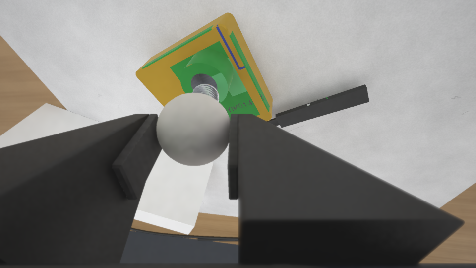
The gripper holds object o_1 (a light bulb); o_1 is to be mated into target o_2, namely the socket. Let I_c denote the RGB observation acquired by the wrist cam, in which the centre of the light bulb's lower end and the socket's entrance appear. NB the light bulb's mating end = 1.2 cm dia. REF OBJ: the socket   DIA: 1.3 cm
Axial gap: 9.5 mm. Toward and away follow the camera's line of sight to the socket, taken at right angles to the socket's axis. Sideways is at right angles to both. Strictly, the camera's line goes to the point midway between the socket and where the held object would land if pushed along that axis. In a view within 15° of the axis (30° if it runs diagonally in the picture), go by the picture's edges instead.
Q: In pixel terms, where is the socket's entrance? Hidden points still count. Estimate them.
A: [204, 86]

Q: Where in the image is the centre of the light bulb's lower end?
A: [206, 96]

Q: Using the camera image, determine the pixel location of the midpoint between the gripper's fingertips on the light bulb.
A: [196, 128]

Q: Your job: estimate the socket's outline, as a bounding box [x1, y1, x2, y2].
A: [190, 73, 217, 97]

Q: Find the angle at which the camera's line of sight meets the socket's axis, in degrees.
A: 37

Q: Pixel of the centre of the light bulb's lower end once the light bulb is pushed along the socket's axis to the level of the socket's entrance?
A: [211, 84]

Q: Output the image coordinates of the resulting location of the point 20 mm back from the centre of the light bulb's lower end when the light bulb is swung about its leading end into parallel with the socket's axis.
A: [191, 127]

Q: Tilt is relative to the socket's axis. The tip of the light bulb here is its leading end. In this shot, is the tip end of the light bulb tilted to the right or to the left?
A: It's tilted to the left.

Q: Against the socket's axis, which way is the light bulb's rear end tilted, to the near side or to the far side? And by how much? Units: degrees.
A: 14° to the near side

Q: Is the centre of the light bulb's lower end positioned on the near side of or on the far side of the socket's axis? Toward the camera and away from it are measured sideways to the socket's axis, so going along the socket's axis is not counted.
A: near side

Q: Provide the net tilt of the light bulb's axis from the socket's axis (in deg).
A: 14

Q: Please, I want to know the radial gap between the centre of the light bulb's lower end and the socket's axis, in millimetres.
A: 4
